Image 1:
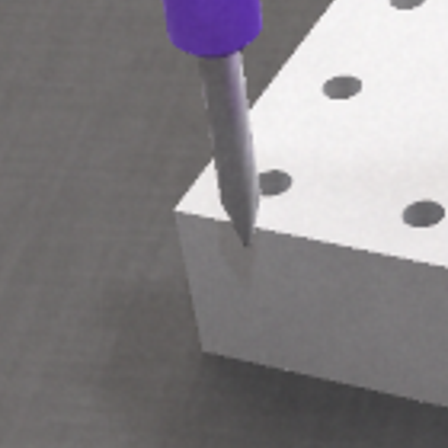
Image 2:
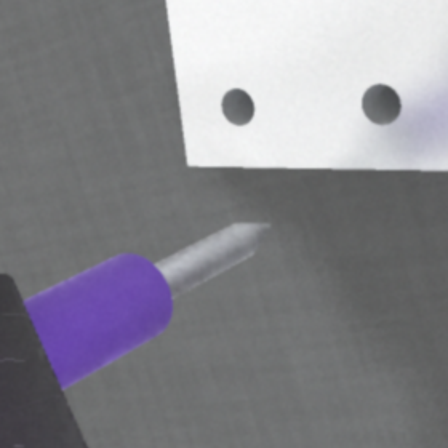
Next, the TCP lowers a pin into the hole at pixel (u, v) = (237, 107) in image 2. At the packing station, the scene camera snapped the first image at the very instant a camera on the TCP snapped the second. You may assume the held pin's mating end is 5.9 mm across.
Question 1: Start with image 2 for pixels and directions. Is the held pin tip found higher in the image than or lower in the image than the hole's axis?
Lower

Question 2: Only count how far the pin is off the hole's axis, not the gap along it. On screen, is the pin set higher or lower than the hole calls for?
lower

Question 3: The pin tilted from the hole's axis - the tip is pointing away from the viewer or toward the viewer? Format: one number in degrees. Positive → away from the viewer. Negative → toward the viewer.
+1.2

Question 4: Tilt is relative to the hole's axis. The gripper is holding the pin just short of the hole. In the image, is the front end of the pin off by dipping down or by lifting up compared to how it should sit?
down

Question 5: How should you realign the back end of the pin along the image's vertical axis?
Tilt it down
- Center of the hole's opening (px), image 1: (271, 183)
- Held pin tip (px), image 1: (247, 246)
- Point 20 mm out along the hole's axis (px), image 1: (253, 76)
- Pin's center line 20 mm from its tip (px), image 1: (231, 134)
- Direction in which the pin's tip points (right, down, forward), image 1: [0.08, 0.76, 0.65]
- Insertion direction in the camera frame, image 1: [0.10, 0.74, 0.67]
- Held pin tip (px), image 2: (269, 225)
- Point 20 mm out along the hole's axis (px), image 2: (169, 138)
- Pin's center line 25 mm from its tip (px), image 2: (185, 270)
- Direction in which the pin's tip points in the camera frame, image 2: [0.67, -0.32, 0.67]
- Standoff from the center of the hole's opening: 4.1 mm
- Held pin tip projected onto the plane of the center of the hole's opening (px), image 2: (282, 218)
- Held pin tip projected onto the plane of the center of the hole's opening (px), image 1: (251, 268)

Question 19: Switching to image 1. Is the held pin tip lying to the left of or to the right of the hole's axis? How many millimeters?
5.1 mm left

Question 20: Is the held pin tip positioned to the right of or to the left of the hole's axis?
Left
